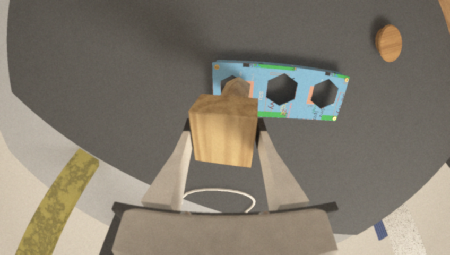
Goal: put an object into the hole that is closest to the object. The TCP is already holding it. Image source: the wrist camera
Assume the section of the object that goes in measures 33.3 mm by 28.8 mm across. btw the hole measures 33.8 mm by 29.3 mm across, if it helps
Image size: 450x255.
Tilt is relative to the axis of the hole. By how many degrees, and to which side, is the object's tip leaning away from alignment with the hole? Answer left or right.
7.4 degrees, right
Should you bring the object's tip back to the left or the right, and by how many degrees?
The left, 7.4°
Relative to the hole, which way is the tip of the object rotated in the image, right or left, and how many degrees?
Right, 7.4 degrees
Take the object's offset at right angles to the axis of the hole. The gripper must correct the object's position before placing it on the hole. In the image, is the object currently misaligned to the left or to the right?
To the right
